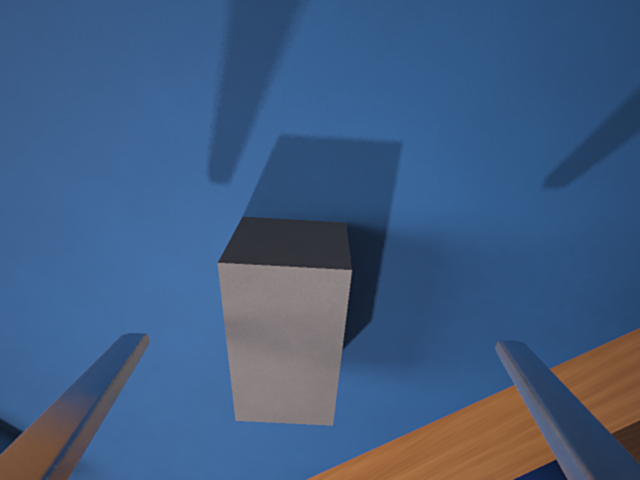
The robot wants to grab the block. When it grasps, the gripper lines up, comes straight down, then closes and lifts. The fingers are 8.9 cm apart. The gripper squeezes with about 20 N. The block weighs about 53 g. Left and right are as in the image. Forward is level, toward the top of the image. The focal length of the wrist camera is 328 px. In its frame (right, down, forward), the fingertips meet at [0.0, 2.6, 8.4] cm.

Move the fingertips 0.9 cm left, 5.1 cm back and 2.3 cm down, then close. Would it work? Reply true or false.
false

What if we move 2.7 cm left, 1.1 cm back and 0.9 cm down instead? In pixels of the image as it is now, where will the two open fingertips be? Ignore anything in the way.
[83, 343] and [381, 349]

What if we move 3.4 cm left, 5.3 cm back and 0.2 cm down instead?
[92, 444] and [352, 450]
